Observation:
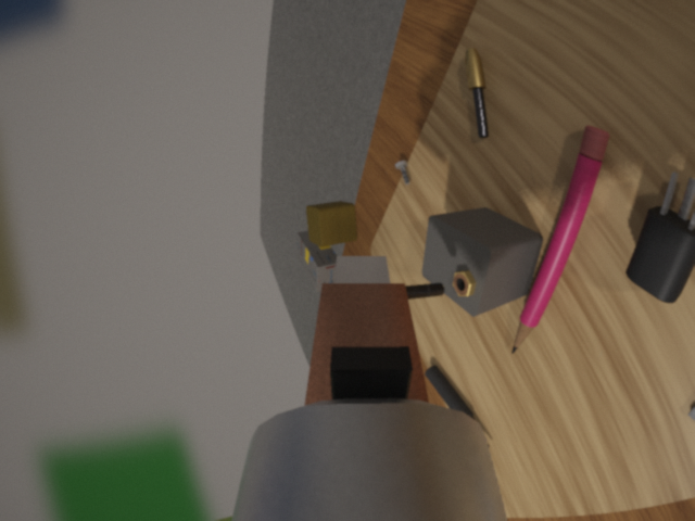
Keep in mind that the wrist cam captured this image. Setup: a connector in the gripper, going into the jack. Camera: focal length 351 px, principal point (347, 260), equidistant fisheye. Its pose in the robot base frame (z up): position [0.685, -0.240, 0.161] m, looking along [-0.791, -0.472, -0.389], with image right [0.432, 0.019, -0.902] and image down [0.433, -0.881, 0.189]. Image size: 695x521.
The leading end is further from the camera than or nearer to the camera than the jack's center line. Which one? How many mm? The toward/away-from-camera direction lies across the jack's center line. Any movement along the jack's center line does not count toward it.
Nearer, 1 mm
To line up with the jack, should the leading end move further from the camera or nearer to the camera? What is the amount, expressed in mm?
Further, 1 mm
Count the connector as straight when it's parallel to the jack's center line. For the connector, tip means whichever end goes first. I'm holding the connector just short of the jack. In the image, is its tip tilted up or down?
Down
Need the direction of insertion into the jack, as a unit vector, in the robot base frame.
[0.00, 0.00, -1.00]
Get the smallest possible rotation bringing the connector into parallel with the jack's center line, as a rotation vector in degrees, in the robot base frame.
[6, 7, 0]
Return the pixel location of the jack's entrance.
(460, 284)
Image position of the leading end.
(442, 289)
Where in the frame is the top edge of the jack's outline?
(458, 278)
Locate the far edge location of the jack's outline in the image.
(456, 285)
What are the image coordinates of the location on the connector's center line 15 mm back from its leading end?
(415, 291)
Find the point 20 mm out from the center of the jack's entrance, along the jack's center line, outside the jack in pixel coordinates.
(429, 294)
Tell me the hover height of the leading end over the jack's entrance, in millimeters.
13 mm
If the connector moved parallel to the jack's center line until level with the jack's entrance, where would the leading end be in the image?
(461, 283)
